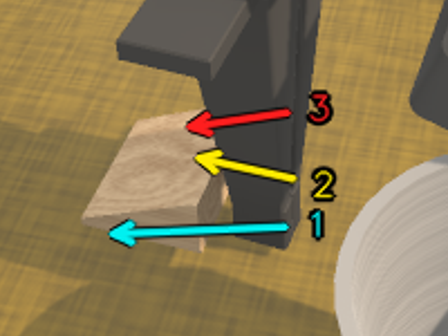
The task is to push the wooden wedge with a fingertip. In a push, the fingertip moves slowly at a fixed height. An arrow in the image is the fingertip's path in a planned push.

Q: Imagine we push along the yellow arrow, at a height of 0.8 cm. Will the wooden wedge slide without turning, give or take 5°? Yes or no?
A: No
